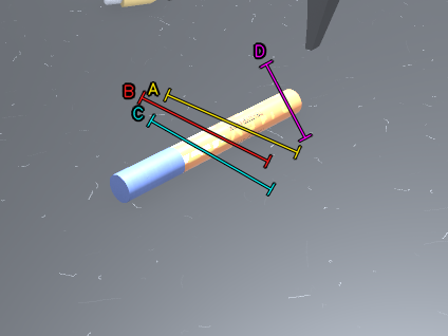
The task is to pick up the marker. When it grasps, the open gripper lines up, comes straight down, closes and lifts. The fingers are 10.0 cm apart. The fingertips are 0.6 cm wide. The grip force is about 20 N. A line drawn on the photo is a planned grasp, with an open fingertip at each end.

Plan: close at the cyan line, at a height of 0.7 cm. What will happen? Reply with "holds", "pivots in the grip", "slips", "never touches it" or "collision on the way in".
holds
